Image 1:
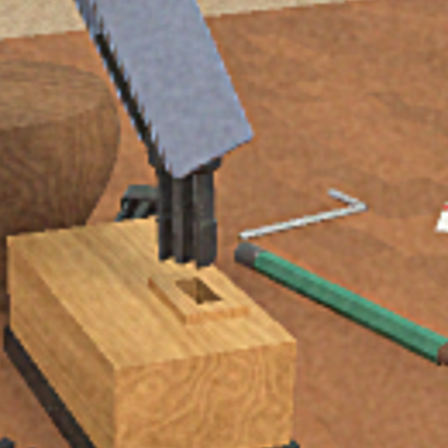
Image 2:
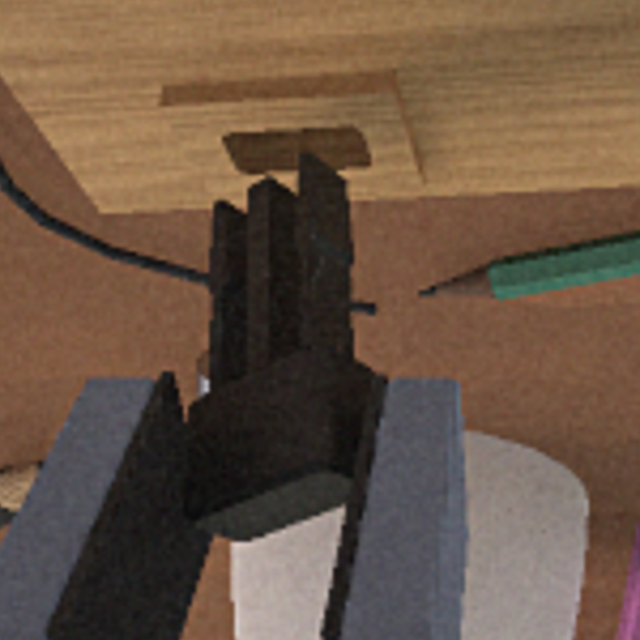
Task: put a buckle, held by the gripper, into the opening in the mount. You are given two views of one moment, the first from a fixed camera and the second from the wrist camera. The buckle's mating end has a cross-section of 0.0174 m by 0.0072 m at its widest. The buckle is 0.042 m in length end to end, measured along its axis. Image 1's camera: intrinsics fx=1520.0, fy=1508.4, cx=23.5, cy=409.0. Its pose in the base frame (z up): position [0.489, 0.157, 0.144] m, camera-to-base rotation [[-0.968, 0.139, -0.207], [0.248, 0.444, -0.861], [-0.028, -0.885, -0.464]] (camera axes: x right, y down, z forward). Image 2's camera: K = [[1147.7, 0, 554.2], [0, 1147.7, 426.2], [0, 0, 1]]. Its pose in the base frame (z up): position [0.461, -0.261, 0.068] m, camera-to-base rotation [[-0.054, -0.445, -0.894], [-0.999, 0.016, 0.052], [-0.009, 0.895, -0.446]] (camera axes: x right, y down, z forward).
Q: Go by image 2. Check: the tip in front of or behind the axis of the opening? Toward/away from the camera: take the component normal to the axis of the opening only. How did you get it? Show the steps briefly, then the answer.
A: Image 2: tip at [279, 192], opening at [298, 151]
Image 1: tip at [187, 262], opening at [197, 290]
Let g be the gap along the axis, d the offset away from image 2's camera, and s the offset to the right in image 2
s ≈ -1.5 mm
In image 2 it looks 5.3 mm out along the axis: 0.78 g + 0.63 d = 5.3
In image 1 it looks -3.2 mm across the axis (right is positive): 1.0 d - 0.02 s = -3.2
Solving: g = 9.4 mm, d = -3.2 mm
Final answer: in front
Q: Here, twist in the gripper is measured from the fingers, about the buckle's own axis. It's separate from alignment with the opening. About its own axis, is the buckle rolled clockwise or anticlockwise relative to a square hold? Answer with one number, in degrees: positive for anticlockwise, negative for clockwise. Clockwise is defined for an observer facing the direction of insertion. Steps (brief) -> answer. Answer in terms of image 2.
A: Across its tip, its midline runs from [233, 217] to [328, 165]
Square in the fingers, that would run from [215, 197] to [343, 186]
So it's rolled about 32° anticlockwise
Final answer: +32
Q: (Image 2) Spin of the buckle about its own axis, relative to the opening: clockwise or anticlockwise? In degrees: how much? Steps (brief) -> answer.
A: Across its tip, its midline runs from [233, 217] to [328, 165]
Matched to the opening, that would run from [217, 201] to [342, 182]
So it's rolled about 26° anticlockwise
Final answer: anticlockwise, 26°
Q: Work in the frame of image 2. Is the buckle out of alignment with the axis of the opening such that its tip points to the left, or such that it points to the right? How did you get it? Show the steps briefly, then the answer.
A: Tip at [279, 192]
30 mm back along its center line: [281, 406]
If it were straight, that would be at [248, 409]
The difference has a component of 31.5 px to the right
At about 9.28 px/mm, that's 31.5 / 9.28 = 3.4 mm
Its back end leans asin(3.4 / 30) = 7° that way, so its tip points to the left
Final answer: left
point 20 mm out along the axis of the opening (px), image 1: [199, 225]
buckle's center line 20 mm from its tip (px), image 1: [185, 193]
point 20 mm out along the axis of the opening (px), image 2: [280, 281]
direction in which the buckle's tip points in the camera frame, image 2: [-0.11, -0.88, 0.45]
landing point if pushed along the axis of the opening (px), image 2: [288, 132]
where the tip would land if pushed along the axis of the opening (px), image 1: [186, 292]
